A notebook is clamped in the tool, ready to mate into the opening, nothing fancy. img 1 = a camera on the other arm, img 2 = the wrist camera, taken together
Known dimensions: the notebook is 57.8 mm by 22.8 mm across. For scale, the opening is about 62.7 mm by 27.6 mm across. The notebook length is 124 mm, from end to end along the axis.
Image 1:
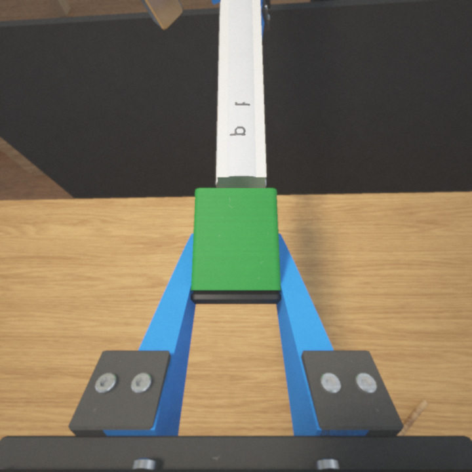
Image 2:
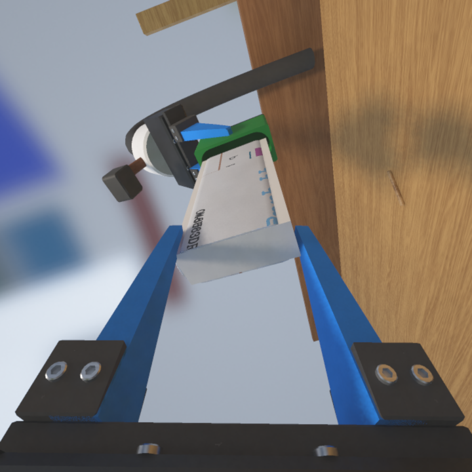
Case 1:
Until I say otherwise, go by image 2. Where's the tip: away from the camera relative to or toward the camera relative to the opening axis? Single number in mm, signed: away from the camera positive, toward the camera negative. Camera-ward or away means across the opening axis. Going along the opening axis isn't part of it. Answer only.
2.0
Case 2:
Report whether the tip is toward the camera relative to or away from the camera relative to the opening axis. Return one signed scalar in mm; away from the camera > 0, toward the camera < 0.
2.0
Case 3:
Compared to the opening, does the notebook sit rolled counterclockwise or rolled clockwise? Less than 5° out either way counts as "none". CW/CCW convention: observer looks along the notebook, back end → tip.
none
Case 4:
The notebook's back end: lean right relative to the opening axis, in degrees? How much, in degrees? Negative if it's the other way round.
0
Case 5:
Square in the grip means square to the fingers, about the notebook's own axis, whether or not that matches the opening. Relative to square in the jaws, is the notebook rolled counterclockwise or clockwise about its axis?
Counterclockwise
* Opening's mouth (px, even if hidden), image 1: (235, 216)
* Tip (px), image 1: (240, 202)
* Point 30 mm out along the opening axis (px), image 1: (235, 165)
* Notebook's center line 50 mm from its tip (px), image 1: (239, 121)
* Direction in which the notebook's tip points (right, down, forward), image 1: [0.00, 0.97, -0.25]
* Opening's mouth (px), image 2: (236, 156)
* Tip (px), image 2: (236, 161)
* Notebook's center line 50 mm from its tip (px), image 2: (236, 187)
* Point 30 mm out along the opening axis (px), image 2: (235, 169)
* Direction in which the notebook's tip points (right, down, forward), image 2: [0.01, -0.59, 0.80]
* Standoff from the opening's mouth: 8.1 mm
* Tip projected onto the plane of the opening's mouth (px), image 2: (237, 158)
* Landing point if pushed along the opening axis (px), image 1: (240, 216)
